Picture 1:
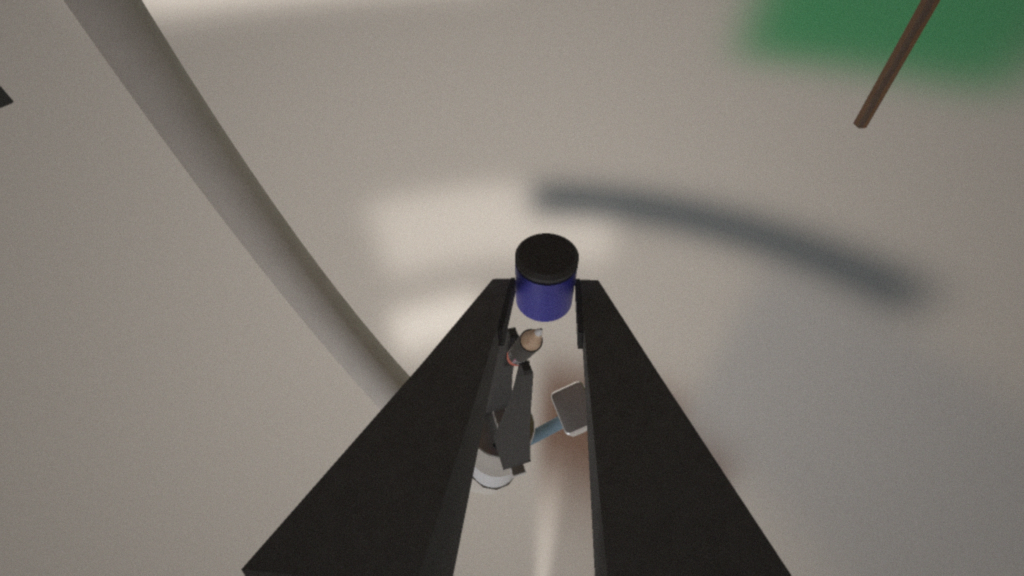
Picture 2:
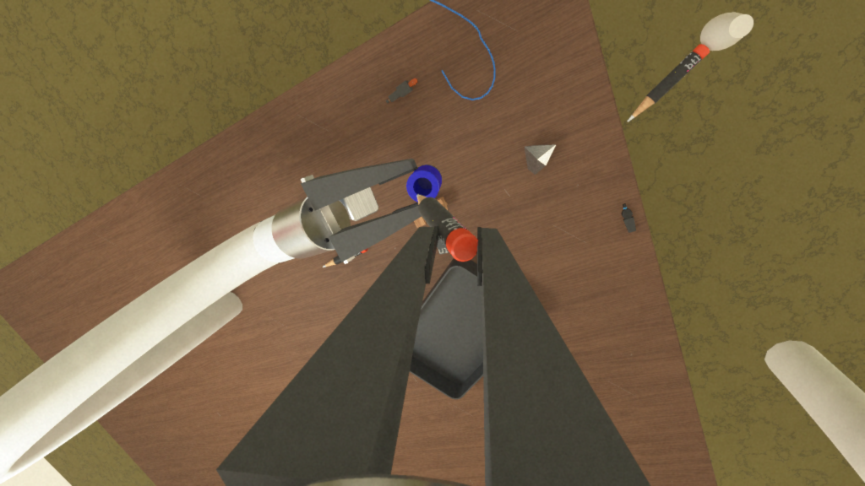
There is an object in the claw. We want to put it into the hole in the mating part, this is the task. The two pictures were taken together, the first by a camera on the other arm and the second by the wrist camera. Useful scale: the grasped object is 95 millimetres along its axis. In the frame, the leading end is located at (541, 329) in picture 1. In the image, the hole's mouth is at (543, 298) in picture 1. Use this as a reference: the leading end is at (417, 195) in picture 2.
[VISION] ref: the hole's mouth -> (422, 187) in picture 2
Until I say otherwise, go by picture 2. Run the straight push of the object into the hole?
Not yet. Swing the object's tail end 22° to the left, pivoting on its leading end. Then slide it straight in.
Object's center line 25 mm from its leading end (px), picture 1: (532, 338)
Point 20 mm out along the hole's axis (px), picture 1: (542, 323)
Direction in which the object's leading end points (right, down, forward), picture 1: [0.12, -0.30, -0.95]
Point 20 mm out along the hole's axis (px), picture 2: (418, 193)
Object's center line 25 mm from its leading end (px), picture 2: (426, 205)
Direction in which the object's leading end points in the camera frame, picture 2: [-0.27, -0.38, 0.89]
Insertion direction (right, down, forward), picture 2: [0.11, -0.37, 0.92]
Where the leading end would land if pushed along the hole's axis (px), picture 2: (422, 187)
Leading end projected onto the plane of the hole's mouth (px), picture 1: (543, 298)
